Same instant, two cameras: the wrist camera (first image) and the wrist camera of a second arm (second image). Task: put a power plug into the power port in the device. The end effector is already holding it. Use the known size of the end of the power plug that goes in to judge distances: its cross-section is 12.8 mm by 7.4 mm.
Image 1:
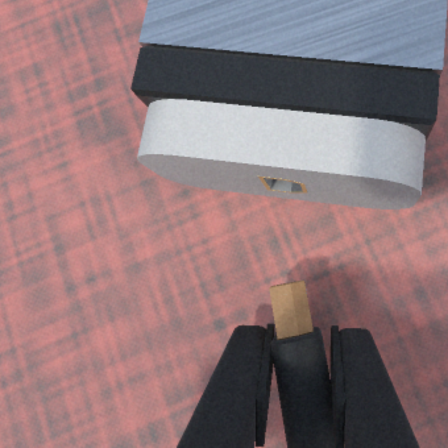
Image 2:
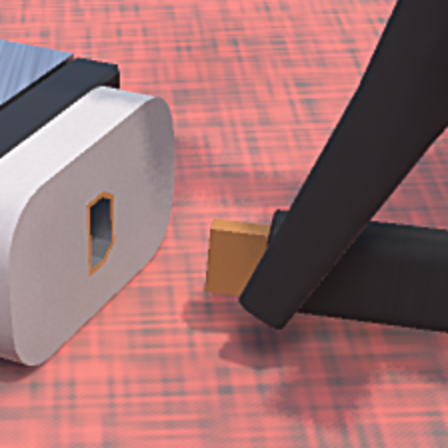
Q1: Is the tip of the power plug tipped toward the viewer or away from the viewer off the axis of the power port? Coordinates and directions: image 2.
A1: Toward
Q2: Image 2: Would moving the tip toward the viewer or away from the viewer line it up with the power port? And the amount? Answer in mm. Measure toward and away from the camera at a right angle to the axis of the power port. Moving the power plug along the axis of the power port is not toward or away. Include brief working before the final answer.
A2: Image 2: tip at (210, 251), power port at (100, 230)
Image 1: tip at (287, 283), power port at (284, 185)
Let g be the gap along the axis, d the offset away from image 2's camera, and s the offset downward in image 2
s ≈ -1.1 mm
In image 2 it looks 20.5 mm out along the axis: 0.9 g + 0.44 d = 20.5
In image 1 it looks 3.7 mm across the axis (right is positive): 0.91 d - 0.42 s = 3.7
Solving: g = 21.0 mm, d = 3.6 mm
Final answer: 3.6 mm toward
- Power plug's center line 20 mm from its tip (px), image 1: (304, 379)
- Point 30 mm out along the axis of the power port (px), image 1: (264, 323)
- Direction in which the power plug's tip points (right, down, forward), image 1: [-0.18, -0.95, 0.24]
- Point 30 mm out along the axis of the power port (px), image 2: (246, 266)
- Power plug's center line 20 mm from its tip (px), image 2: (319, 265)
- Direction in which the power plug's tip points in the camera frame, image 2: [-0.97, -0.14, 0.19]
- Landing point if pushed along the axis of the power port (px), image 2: (110, 226)
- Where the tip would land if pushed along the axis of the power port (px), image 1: (300, 188)
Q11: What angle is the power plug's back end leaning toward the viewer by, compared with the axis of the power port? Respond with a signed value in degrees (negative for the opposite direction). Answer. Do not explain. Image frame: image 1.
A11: -1
